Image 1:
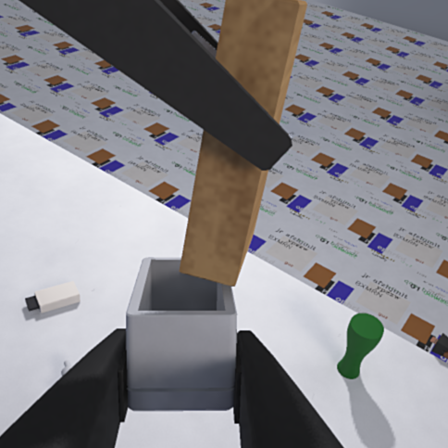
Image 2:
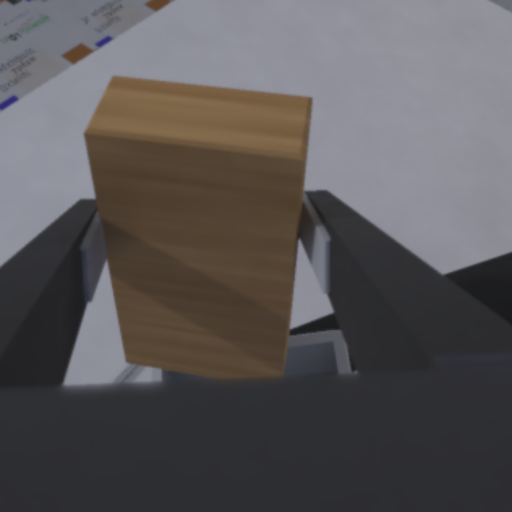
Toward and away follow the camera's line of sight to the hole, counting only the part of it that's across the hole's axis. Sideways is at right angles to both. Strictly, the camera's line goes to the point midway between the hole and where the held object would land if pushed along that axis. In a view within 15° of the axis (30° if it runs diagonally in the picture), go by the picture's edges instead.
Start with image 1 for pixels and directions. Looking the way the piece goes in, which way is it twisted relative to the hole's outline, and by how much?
Clockwise, 13°

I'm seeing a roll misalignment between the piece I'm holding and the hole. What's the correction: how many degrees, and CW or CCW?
13° CCW

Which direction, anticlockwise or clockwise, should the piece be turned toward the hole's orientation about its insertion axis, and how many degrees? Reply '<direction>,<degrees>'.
anticlockwise,13

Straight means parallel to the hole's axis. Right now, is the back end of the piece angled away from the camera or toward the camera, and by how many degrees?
Toward the camera, 12 degrees

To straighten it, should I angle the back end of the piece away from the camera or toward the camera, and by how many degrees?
Away from the camera, 12 degrees

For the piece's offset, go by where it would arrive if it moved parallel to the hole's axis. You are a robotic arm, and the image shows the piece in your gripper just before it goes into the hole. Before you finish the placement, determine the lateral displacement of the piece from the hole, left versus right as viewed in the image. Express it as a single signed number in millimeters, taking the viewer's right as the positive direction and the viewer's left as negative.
+10.6 mm

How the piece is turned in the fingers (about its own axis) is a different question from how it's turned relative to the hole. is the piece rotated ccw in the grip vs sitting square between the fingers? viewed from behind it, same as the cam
no

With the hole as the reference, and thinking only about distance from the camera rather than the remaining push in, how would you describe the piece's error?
Further from the camera than the target

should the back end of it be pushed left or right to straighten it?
left

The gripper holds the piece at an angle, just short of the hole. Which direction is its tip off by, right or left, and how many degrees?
Left, 9 degrees

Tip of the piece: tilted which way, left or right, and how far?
9° to the left
